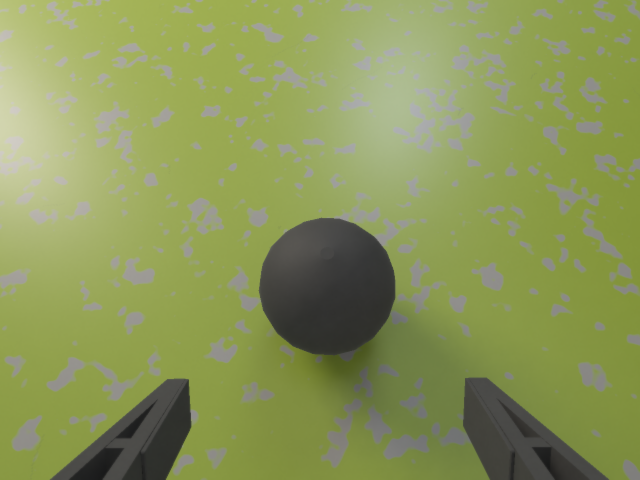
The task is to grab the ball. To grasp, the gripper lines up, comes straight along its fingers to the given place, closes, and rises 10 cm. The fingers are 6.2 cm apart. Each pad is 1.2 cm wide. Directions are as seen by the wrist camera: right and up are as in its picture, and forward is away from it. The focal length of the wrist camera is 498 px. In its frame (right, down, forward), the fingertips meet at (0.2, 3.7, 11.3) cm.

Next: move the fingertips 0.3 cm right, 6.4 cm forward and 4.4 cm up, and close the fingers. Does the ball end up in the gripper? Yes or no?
No

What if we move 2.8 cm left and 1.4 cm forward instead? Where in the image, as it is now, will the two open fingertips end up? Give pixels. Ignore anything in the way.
(93, 384) and (336, 383)

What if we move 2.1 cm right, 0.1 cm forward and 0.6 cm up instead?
(284, 377) and (556, 376)

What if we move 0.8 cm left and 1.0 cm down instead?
(154, 445) and (427, 445)

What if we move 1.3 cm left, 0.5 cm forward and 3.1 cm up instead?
(140, 266) and (400, 264)

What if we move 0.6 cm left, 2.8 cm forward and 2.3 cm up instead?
(196, 288) and (414, 287)

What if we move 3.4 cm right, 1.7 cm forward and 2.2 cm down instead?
(338, 467) and (577, 466)
